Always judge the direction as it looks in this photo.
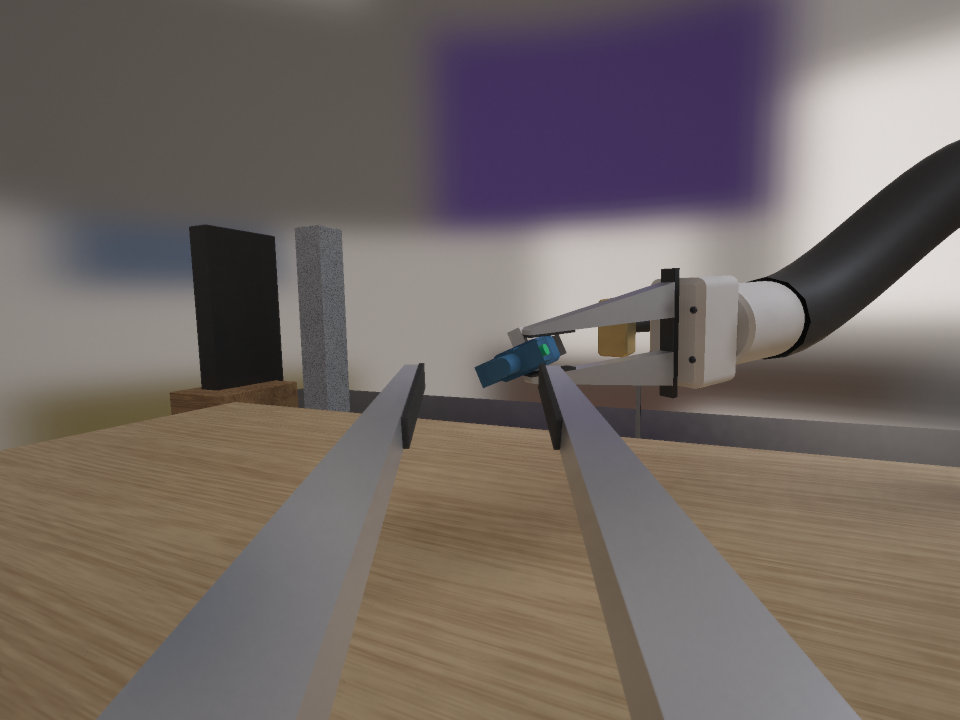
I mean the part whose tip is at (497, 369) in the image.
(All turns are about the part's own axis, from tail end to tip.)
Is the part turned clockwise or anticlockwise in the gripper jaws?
anticlockwise
